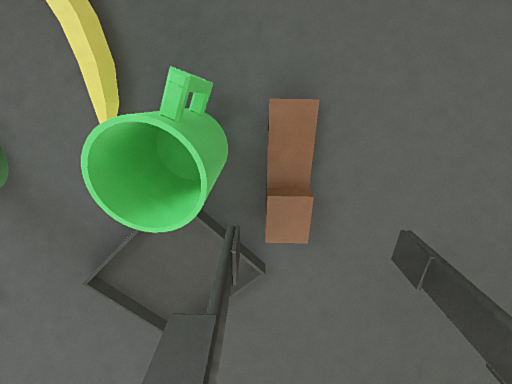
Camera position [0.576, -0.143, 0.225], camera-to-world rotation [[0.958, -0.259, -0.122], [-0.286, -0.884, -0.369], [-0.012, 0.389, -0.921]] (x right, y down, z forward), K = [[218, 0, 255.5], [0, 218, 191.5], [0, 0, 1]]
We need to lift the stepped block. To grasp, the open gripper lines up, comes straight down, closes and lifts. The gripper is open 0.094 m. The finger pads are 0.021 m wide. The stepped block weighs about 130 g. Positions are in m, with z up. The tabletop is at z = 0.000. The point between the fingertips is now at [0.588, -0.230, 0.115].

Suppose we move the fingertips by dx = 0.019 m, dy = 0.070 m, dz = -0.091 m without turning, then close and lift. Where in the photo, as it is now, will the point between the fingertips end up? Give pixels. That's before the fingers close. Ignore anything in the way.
[298, 108]

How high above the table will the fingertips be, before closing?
0.023 m

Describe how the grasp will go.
The fingers miss it, and close on air.

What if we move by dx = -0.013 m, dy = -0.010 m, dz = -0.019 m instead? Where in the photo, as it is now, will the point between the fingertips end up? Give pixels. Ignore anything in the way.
[295, 242]

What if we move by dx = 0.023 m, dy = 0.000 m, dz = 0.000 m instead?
[355, 233]
